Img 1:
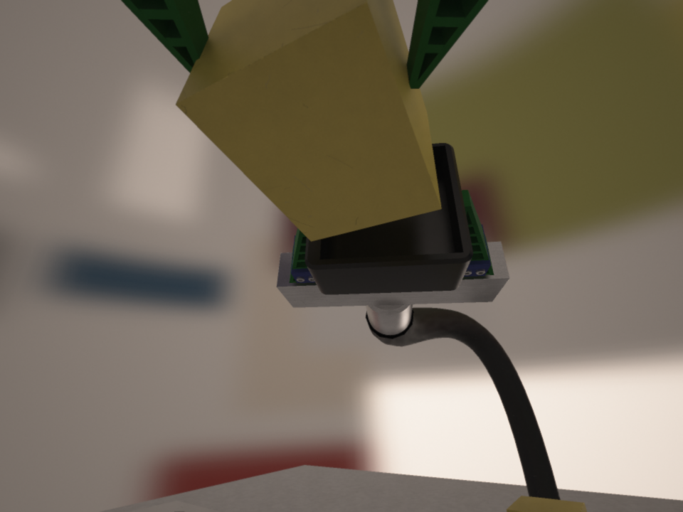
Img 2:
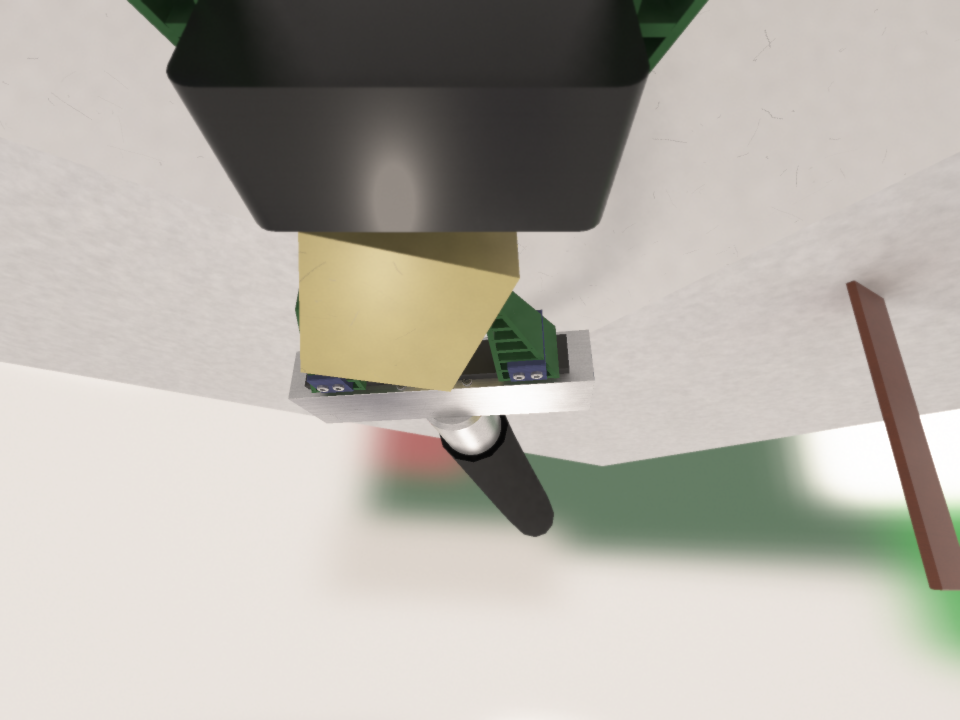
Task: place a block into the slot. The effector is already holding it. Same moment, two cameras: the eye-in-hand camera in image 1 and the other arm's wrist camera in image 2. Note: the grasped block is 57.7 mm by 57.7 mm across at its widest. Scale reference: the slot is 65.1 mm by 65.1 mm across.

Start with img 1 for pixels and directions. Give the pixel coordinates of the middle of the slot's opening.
[386, 198]
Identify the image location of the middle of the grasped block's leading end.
[370, 175]
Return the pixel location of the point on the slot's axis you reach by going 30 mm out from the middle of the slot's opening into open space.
[384, 155]
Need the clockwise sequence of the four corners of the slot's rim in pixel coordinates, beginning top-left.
[325, 156], [445, 145], [463, 252], [319, 259]
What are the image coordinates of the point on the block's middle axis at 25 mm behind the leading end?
[347, 135]
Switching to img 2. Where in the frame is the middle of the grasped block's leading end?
[422, 180]
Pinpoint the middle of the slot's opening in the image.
[441, 125]
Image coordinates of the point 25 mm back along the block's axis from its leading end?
[406, 239]
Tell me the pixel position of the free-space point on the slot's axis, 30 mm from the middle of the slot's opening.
[448, 211]
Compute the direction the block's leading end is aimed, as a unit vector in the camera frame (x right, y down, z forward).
[0.31, -0.47, -0.83]
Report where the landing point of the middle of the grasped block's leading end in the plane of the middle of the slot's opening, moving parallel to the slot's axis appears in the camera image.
[414, 126]
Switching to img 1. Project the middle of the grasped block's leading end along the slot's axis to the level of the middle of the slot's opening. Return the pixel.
[372, 199]
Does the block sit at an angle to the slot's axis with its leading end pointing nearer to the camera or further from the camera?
Nearer
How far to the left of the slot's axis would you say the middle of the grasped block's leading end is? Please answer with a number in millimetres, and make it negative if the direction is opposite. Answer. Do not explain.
+6.8
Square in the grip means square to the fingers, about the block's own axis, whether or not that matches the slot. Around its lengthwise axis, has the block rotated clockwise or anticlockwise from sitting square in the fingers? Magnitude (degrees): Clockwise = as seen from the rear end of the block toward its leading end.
1° clockwise
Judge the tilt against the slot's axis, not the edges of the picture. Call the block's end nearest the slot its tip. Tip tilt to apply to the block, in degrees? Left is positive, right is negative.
+18°
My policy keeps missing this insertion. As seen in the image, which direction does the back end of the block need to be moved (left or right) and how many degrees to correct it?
Right, 18 degrees
